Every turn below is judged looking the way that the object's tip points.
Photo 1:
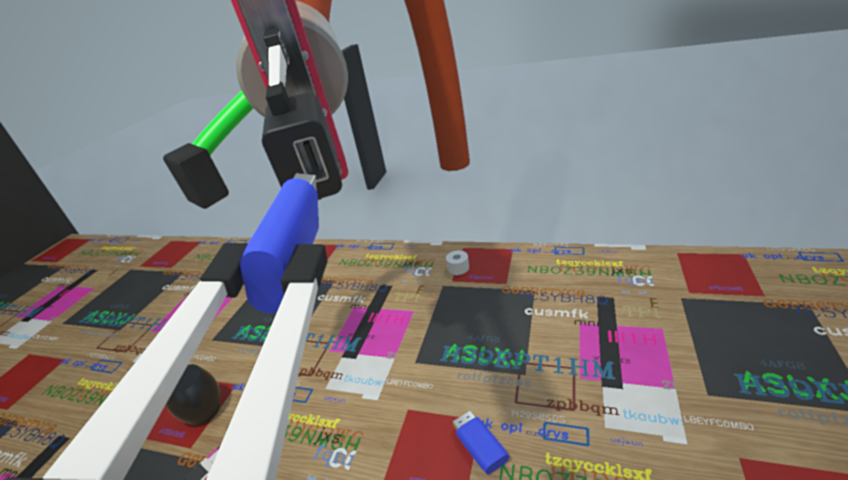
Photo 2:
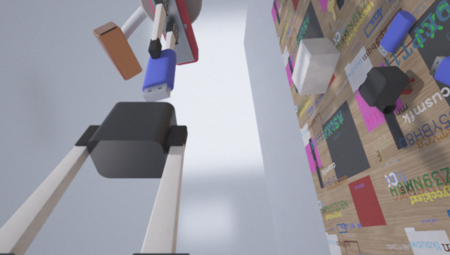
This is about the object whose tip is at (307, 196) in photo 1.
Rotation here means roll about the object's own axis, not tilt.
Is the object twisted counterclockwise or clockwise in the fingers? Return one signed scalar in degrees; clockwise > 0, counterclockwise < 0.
5.4
